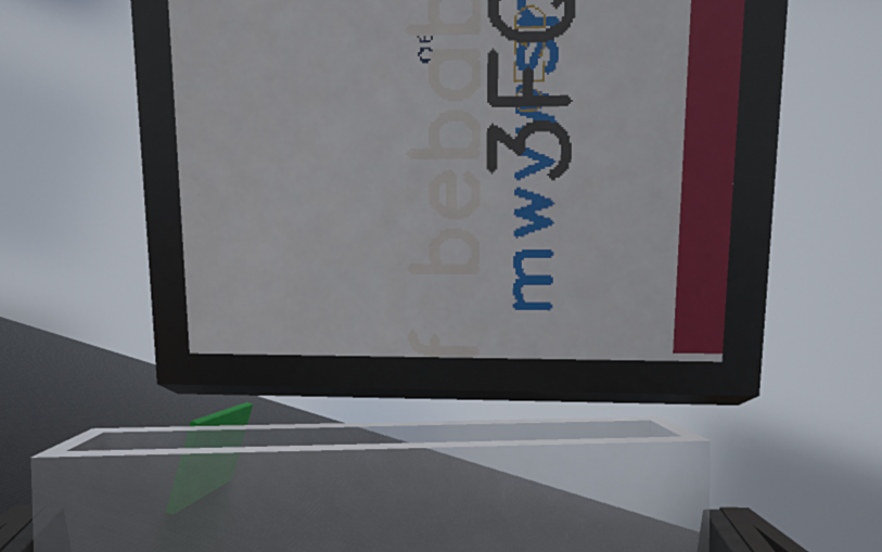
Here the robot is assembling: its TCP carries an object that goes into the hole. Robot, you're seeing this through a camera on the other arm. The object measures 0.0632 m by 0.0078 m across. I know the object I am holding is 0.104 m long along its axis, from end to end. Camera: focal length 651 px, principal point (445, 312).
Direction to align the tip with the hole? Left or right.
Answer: Left
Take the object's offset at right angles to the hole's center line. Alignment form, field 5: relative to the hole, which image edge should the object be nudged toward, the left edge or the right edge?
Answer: Left edge
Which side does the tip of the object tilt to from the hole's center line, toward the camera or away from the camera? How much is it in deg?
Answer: Away, 6.3°
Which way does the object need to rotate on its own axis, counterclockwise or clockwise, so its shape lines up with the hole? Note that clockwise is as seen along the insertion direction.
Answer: Counterclockwise
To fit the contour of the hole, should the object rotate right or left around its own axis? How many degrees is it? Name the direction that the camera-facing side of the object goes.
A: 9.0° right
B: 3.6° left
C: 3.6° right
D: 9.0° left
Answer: A
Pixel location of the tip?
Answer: (450, 393)
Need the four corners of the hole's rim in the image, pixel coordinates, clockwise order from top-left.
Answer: (64, 451), (103, 432), (650, 420), (681, 436)
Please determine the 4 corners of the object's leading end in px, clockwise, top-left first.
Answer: (177, 394), (197, 382), (722, 393), (738, 405)
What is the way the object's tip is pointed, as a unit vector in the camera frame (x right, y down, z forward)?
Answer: [0.00, 0.99, 0.15]
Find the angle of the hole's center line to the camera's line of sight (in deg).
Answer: 77.2°
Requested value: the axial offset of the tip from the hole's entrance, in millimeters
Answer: 4.5 mm
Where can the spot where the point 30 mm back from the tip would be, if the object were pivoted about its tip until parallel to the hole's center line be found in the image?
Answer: (448, 120)
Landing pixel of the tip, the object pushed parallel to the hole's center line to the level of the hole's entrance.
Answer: (450, 433)
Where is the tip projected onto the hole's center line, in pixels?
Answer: (384, 394)
